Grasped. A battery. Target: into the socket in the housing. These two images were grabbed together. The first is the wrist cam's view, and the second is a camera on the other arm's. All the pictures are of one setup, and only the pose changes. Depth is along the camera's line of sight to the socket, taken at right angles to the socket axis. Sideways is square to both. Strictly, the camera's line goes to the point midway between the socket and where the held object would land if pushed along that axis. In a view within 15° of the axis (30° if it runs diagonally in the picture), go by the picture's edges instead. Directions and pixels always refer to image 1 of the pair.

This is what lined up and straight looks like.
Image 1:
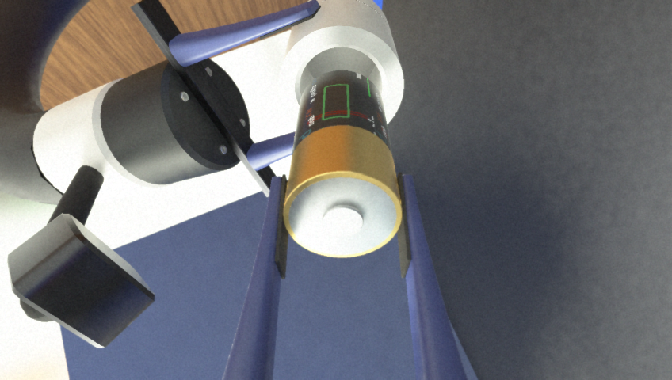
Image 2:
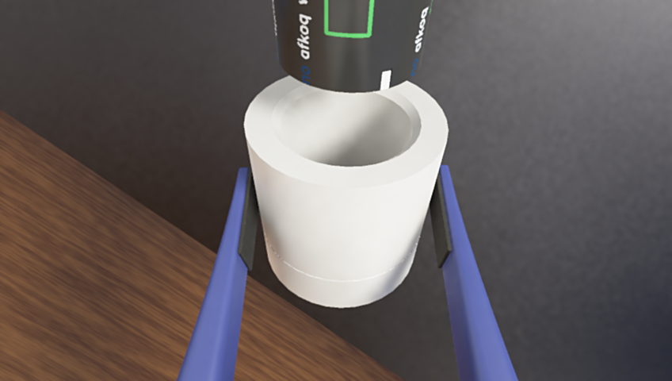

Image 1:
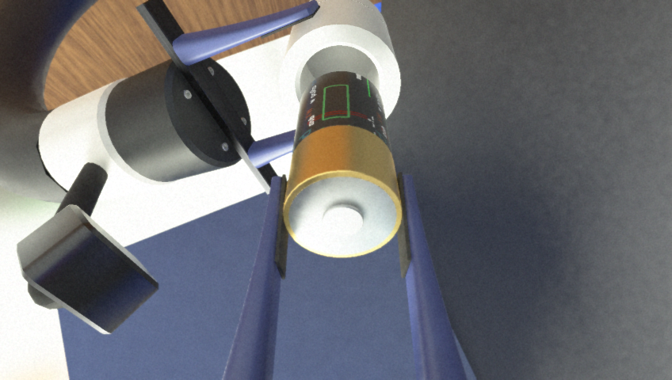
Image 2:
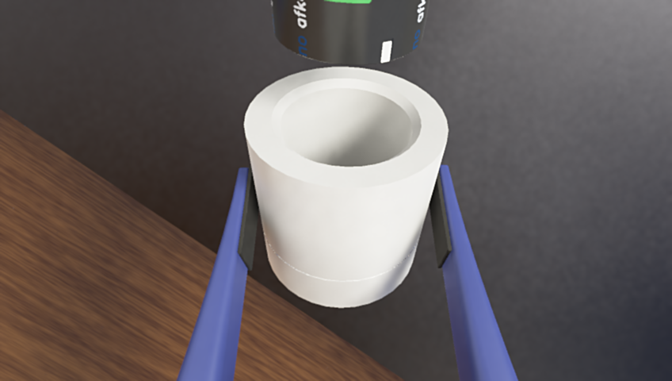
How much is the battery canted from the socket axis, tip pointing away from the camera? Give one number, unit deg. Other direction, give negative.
0
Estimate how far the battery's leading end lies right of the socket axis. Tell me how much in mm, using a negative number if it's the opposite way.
0.5
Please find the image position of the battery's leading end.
(341, 111)
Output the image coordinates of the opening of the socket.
(339, 87)

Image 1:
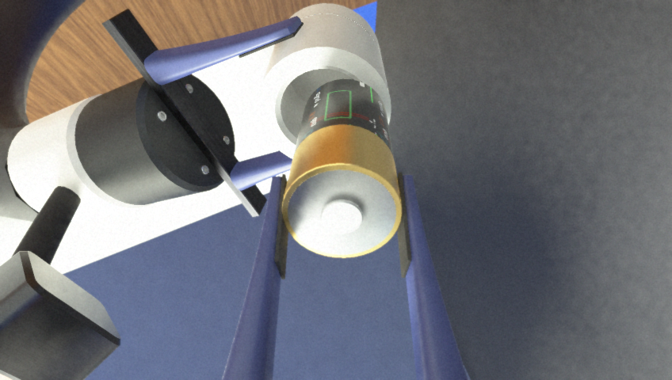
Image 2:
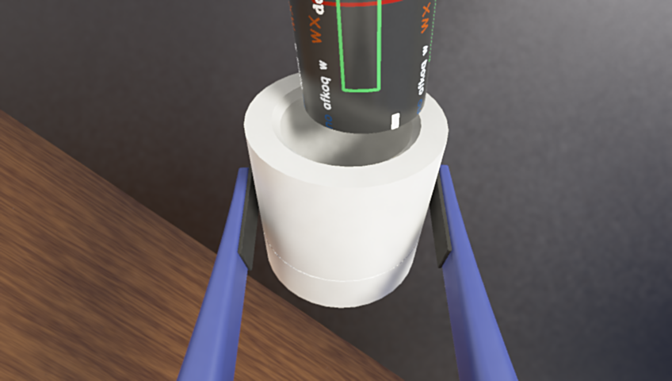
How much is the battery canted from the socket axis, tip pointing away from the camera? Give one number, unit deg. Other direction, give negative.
5
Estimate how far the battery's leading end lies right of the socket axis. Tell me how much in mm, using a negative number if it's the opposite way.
8.2
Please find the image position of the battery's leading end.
(345, 119)
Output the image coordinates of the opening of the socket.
(324, 113)

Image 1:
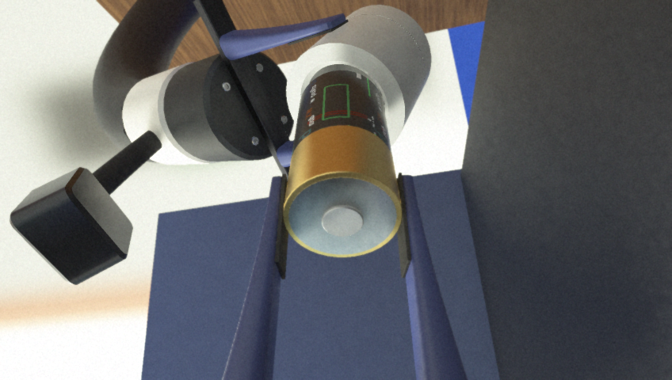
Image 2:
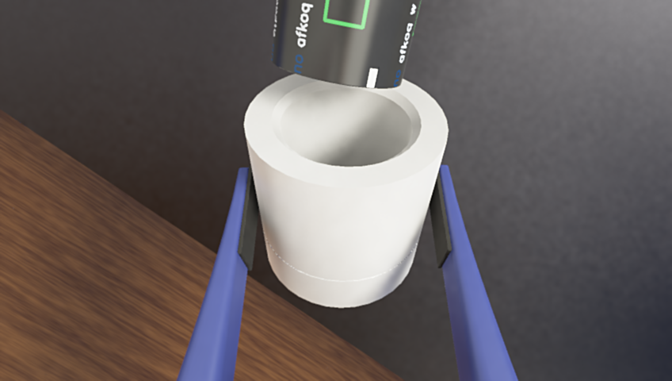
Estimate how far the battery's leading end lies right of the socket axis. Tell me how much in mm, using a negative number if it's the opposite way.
0.2
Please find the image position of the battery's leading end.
(341, 110)
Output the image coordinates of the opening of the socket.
(343, 107)

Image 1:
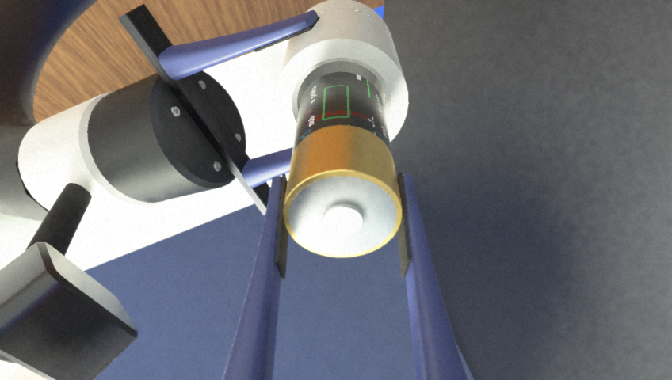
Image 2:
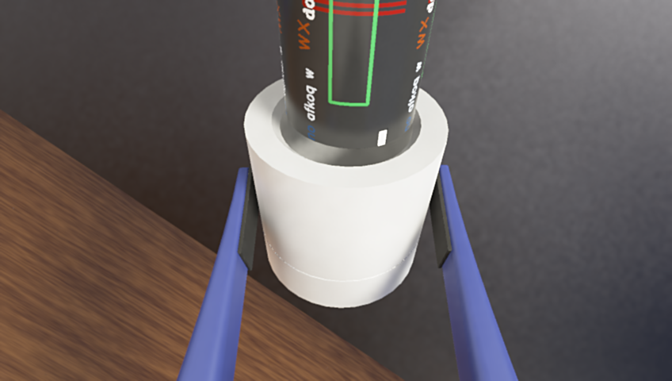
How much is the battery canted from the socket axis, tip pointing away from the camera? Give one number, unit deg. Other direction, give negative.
0
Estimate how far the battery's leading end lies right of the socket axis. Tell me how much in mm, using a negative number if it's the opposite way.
0.0
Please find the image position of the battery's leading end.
(341, 111)
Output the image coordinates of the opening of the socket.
(341, 106)

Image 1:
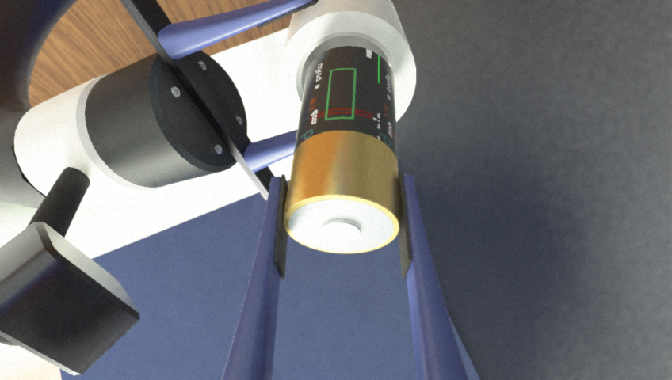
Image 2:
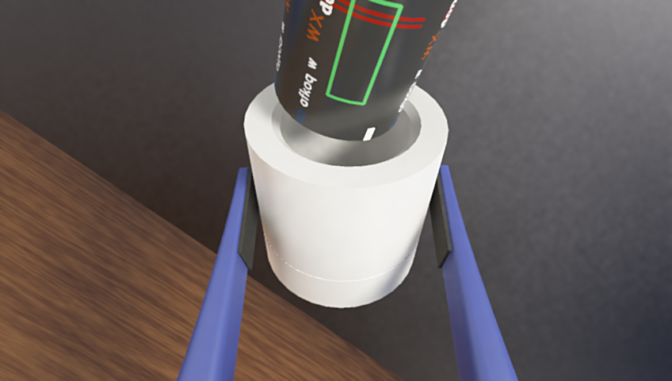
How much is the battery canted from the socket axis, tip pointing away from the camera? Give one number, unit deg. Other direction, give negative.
-15
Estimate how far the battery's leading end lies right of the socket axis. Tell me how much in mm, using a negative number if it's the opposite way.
1.0
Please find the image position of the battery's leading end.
(349, 84)
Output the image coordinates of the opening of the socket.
(347, 84)
